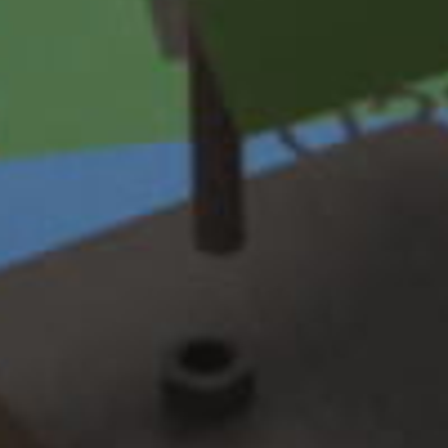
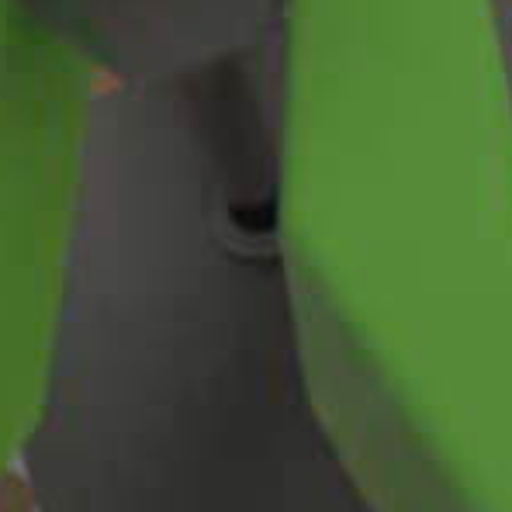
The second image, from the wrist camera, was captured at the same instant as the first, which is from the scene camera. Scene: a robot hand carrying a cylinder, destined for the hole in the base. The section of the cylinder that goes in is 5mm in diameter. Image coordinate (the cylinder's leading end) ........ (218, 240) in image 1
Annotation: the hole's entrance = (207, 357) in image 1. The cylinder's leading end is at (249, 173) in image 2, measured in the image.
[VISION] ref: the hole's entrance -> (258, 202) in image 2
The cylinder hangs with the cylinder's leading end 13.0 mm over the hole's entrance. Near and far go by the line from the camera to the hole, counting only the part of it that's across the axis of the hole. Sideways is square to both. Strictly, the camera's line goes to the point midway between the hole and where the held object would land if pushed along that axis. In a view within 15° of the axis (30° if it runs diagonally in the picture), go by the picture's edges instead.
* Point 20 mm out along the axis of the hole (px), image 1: (202, 187)
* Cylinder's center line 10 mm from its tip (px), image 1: (216, 154)
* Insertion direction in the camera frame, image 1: [-0.01, 0.82, 0.57]
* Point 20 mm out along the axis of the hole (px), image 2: (226, 123)
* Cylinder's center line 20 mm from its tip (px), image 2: (212, 79)
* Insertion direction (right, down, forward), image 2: [0.06, 0.47, 0.88]
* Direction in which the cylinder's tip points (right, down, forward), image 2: [0.06, 0.47, 0.88]
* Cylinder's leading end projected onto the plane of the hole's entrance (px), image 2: (268, 220)
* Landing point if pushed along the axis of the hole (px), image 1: (221, 350)

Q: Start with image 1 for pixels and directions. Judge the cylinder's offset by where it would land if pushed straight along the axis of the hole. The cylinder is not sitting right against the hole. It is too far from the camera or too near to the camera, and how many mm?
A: Too far from the camera, by 1.1 mm.

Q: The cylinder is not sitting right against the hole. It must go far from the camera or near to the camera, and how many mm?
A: Near to the camera, by 1.1 mm.

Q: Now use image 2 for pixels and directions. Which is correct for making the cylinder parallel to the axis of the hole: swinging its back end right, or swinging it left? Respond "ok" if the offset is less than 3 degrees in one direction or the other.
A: ok
